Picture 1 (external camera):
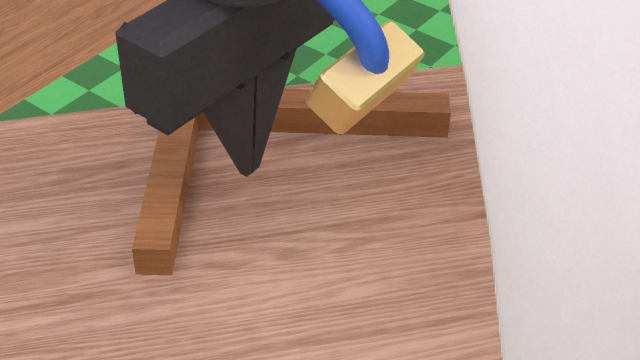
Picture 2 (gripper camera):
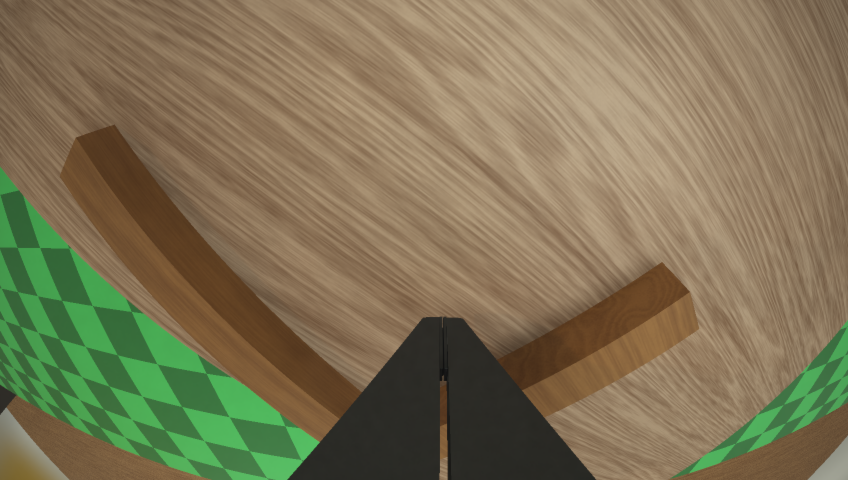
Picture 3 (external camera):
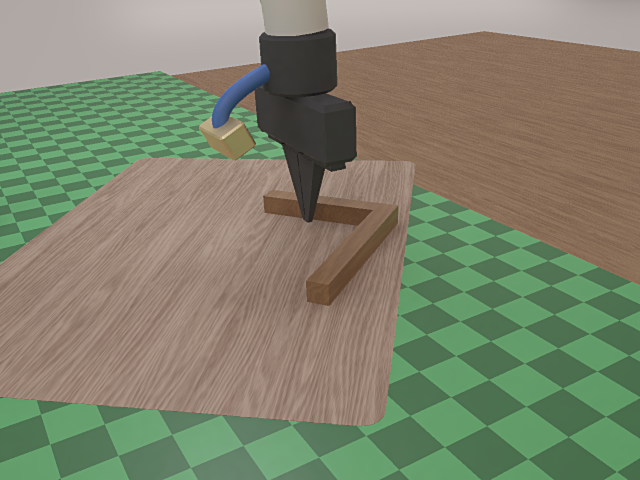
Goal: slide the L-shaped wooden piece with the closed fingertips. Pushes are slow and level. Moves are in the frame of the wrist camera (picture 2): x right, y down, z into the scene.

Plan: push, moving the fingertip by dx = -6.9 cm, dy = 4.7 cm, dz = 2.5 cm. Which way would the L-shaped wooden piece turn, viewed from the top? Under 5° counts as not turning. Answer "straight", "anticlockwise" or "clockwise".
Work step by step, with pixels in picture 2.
The push goes from (442, 322) to (262, 417).
In picture 2, it goes mostly left.
The center of mass is at (359, 359). Projected to the push's height, it's at (356, 370).
The push's line passes through the center of mass.
Pushing left, through the center of mass, slides it with almost no turn.
Answer: straight
